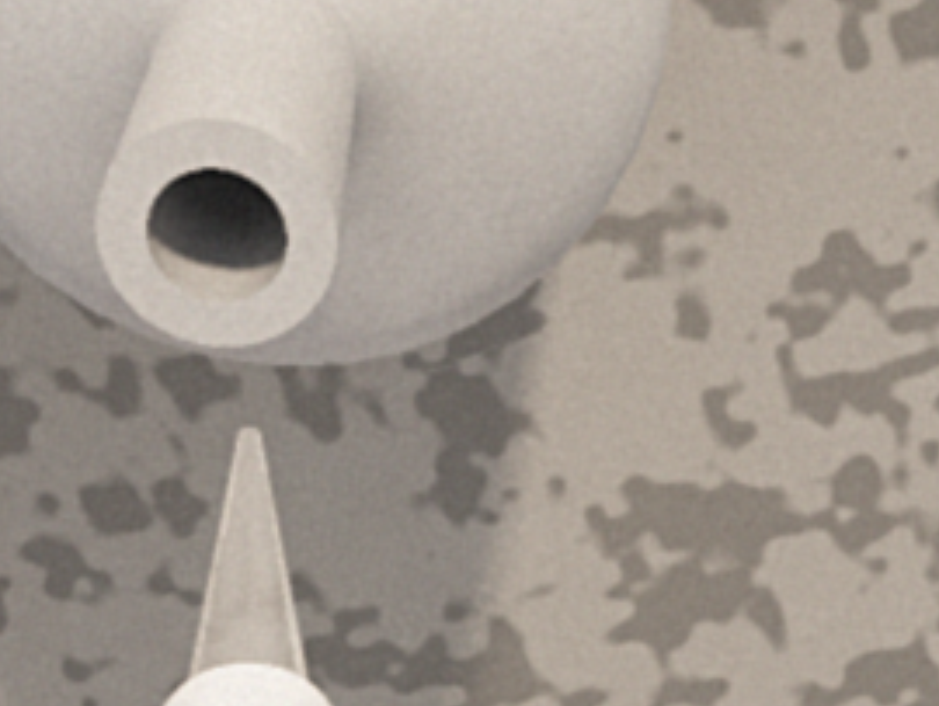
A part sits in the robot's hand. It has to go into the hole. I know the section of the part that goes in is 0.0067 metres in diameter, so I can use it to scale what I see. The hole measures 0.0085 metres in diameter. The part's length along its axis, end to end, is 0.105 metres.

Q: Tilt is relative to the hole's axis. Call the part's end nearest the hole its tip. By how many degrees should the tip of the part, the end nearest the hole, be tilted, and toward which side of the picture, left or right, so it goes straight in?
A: 4° to the right
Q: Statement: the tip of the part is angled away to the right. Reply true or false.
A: false
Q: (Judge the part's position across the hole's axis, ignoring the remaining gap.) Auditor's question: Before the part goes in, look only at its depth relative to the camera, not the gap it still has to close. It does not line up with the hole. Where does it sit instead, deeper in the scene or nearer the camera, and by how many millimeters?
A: Deeper in the scene, 11.0 mm
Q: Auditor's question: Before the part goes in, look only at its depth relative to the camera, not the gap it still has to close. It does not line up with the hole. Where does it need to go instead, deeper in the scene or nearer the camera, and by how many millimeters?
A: Nearer the camera, 11.0 mm
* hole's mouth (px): (217, 235)
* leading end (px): (249, 436)
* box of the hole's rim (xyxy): [145, 167, 288, 301]
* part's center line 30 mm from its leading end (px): (248, 698)
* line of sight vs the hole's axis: 22°
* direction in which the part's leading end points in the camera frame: [-0.14, -0.56, 0.82]
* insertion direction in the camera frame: [-0.06, -0.56, 0.83]
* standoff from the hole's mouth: 3.2 mm
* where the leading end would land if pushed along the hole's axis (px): (253, 414)
